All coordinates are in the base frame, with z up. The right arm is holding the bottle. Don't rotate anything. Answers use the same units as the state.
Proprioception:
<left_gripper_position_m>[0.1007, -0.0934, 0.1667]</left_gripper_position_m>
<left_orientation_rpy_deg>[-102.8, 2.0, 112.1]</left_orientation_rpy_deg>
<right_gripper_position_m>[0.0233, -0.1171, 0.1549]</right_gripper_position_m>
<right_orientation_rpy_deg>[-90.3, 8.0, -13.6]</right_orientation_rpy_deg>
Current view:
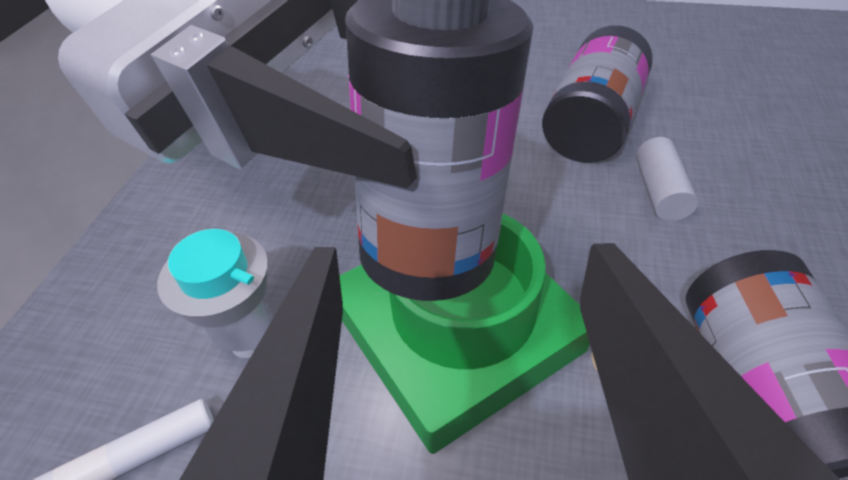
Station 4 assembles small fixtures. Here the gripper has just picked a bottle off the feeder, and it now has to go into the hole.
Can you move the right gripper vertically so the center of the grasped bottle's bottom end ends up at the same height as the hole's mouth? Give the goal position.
[0.0233, -0.1171, 0.1333]
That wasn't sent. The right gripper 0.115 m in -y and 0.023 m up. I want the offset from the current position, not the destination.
[0.0000, -0.1150, 0.0230]
